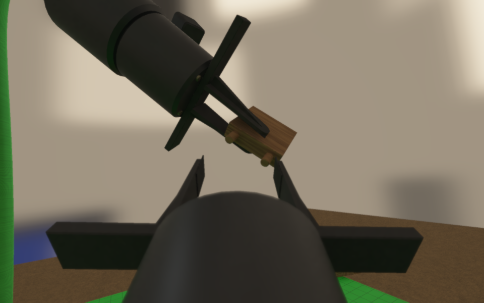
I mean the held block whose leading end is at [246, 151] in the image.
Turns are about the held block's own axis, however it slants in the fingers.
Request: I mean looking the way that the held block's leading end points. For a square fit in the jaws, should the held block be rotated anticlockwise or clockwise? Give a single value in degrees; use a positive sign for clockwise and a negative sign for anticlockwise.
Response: -10.5
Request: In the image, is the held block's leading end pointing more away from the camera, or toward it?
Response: toward
